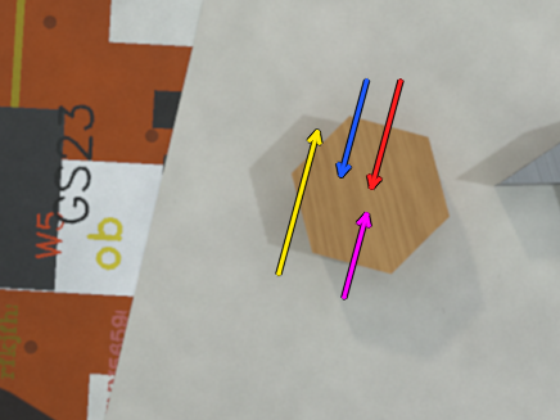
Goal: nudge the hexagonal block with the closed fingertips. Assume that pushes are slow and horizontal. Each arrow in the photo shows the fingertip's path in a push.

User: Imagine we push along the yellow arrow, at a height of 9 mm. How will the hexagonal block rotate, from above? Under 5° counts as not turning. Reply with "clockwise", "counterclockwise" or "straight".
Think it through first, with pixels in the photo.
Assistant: The push goes from (278, 273) to (317, 131).
In the photo, it goes mostly up.
The center of mass is at (371, 196).
The push's line passes left of the center of mass.
Pushing up, left of the center of mass, turns it clockwise.
Answer: clockwise
